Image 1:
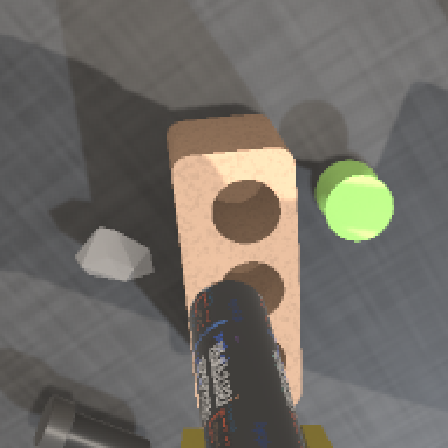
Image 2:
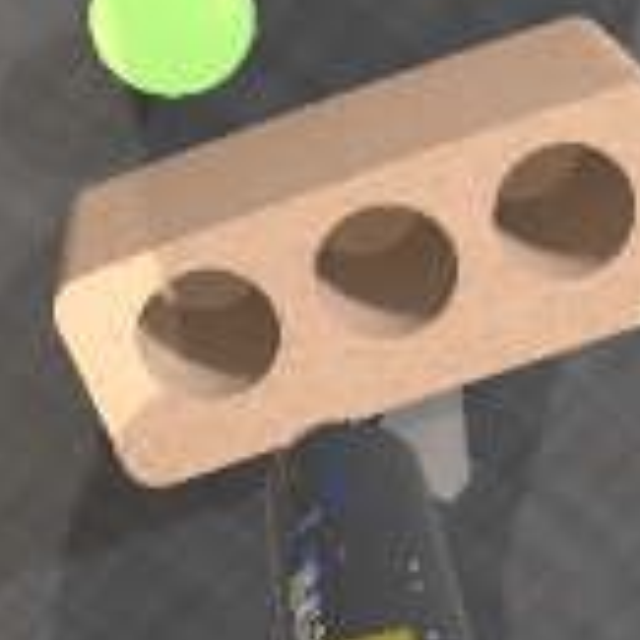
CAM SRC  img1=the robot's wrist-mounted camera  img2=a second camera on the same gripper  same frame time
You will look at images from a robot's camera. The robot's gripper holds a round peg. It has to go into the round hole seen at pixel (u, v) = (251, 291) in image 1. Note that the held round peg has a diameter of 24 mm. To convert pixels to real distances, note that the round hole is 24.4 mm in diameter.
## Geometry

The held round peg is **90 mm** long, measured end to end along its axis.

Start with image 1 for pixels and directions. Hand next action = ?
Shift the round peg 10 mm right and 18 mm away from the camera. Then slide it straight in.
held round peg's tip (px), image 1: x=227, y=314
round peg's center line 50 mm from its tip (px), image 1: x=246, y=411
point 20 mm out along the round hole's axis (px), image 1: x=259, y=318
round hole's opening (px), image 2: x=386, y=273
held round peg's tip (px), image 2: x=345, y=492
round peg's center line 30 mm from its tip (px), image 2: x=367, y=605
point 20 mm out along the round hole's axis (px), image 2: x=402, y=321
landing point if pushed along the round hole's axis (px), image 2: x=320, y=366
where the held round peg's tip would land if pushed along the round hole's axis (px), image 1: x=215, y=255
